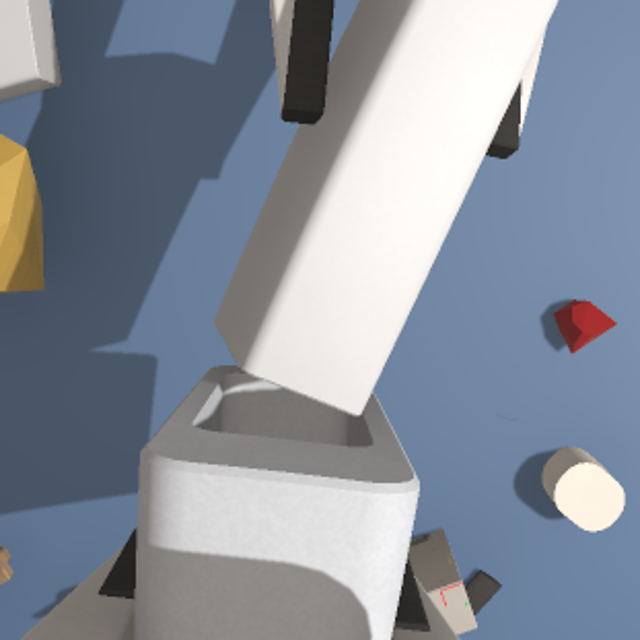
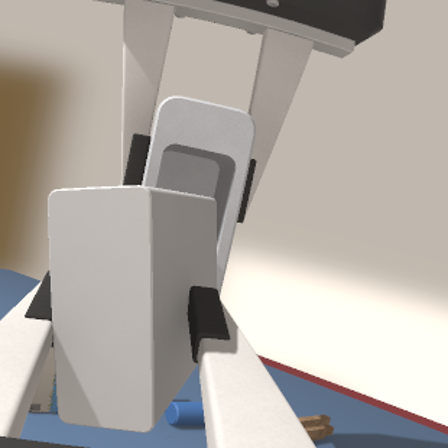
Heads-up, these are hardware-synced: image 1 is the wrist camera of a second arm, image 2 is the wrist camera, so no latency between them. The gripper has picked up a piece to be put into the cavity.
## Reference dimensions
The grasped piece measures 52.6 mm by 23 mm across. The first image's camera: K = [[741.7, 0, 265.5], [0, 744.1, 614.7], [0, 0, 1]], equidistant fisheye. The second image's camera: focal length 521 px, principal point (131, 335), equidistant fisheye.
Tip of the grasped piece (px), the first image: (276, 362)
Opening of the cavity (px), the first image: (286, 402)
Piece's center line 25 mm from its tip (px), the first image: (327, 249)
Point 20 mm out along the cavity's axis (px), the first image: (298, 292)
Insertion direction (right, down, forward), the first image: [-0.10, 0.88, 0.46]
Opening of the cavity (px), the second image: (186, 224)
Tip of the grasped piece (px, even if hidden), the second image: (185, 269)
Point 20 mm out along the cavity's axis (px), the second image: (191, 229)
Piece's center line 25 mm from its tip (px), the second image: (169, 278)
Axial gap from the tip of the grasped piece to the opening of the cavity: 4.8 mm
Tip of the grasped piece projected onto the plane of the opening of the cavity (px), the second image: (184, 267)
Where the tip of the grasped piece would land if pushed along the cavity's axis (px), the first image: (274, 386)
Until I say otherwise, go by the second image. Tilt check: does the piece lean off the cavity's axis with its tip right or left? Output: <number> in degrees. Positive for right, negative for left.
17
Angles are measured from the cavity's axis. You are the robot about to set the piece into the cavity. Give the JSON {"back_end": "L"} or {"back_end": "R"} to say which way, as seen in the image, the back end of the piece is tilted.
{"back_end": "L"}
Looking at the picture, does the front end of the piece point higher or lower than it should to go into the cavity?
lower
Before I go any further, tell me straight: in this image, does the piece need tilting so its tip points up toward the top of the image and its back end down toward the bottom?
Yes
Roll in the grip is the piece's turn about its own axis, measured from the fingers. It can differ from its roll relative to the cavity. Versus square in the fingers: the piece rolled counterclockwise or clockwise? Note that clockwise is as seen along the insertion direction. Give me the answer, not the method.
Counterclockwise
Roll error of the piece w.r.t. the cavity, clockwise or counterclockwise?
Counterclockwise
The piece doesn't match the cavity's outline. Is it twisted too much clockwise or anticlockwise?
anticlockwise
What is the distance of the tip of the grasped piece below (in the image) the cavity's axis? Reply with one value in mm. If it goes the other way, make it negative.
16.1
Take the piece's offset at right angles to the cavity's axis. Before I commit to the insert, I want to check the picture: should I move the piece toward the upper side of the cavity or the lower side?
Move it toward the upper side in the picture.
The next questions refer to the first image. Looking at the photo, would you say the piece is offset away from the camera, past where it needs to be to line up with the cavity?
Yes
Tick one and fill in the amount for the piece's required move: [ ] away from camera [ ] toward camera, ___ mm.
Toward camera, 15.9 mm
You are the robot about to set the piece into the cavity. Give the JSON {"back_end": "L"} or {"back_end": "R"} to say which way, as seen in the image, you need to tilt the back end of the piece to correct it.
{"back_end": "L"}
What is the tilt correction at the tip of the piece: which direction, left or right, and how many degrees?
Right, 17°
